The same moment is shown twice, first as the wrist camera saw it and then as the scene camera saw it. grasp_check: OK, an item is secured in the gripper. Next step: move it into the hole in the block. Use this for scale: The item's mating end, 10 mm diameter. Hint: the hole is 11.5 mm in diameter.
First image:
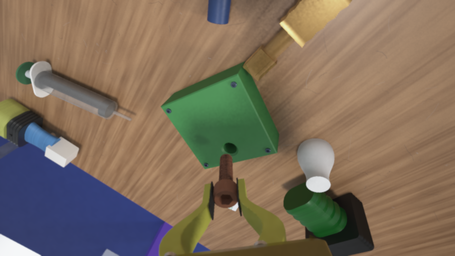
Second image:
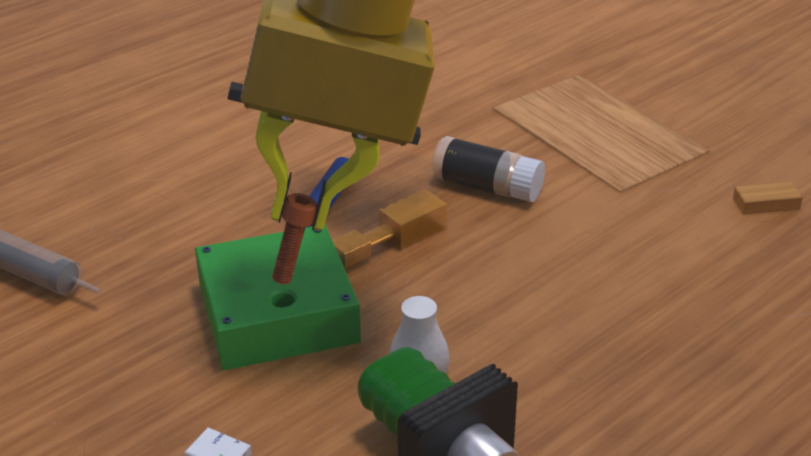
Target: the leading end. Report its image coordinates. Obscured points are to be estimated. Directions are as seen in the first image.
[226, 158]
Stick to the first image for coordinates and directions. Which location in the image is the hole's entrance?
[229, 149]
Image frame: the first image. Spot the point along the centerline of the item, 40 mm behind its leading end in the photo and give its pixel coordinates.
[225, 194]
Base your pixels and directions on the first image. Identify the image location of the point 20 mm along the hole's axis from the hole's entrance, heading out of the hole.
[223, 166]
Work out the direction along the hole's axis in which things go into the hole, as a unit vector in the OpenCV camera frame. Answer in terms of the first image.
[0.25, -0.56, 0.79]
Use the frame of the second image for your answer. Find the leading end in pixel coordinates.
[281, 279]
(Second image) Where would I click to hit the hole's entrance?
[282, 298]
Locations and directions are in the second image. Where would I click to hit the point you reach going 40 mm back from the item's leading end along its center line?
[299, 209]
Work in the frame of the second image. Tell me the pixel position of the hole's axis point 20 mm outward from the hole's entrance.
[279, 265]
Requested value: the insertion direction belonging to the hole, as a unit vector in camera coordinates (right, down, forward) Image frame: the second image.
[0.01, 0.81, 0.59]
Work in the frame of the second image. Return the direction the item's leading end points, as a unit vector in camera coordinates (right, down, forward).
[-0.27, 0.85, 0.46]
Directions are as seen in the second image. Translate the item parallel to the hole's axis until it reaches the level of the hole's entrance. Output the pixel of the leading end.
[282, 297]
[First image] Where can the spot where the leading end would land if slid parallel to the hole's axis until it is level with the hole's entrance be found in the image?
[229, 149]
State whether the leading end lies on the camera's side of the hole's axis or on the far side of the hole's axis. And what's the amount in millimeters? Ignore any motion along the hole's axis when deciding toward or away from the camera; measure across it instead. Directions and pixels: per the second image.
0 mm
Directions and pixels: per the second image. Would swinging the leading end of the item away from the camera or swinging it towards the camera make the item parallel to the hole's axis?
Away
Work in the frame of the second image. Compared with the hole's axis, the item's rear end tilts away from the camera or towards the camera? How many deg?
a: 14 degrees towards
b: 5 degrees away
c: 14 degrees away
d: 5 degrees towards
b
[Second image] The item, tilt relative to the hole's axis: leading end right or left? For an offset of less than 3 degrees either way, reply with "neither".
Left
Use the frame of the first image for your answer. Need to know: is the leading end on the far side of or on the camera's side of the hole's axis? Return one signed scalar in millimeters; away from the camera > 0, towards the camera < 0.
0
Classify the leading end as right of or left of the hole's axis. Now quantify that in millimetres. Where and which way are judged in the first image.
0 mm
